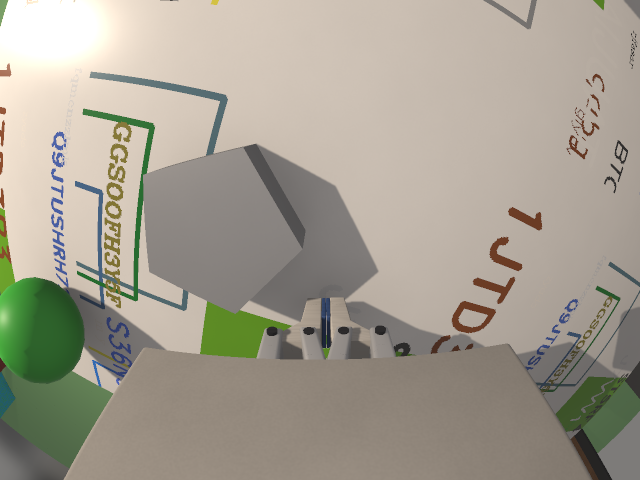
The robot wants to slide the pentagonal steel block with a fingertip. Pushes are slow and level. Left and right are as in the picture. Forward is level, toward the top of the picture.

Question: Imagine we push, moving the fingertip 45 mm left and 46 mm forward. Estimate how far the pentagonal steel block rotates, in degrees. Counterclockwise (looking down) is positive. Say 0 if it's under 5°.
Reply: 0

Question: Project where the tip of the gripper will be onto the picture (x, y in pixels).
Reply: (227, 227)
